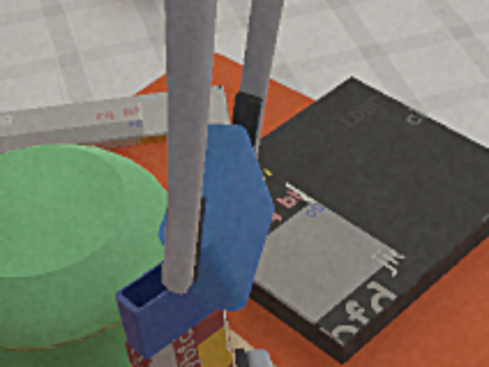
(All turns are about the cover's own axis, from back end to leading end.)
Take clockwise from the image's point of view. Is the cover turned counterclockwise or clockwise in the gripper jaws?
Clockwise
